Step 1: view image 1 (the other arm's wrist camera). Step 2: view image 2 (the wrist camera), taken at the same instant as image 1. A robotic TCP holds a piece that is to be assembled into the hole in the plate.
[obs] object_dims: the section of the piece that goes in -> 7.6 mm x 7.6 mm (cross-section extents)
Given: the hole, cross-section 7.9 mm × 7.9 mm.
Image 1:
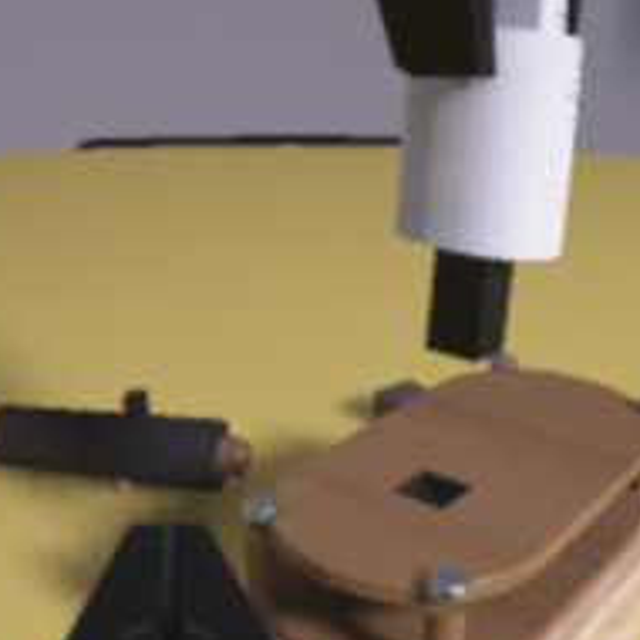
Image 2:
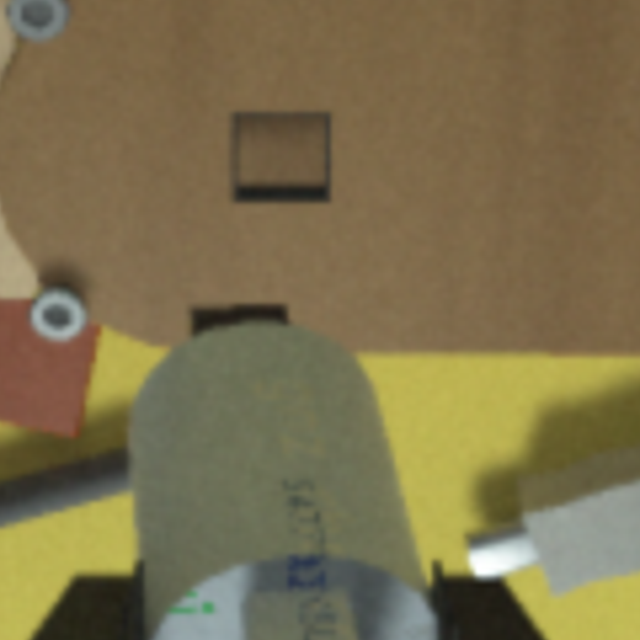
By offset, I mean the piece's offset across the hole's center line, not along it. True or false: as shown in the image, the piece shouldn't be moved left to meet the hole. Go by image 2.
True

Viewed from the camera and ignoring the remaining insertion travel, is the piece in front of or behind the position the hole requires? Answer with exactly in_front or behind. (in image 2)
behind

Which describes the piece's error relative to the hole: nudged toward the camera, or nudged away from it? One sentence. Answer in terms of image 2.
It's nudged away from the camera.

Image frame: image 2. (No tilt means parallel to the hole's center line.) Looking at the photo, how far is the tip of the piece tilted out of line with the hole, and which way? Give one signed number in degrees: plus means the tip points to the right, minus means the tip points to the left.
-6°

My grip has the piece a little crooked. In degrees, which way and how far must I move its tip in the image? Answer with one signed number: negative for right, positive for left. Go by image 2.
-6°

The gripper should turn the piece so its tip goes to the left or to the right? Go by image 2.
So the tip goes to the right.
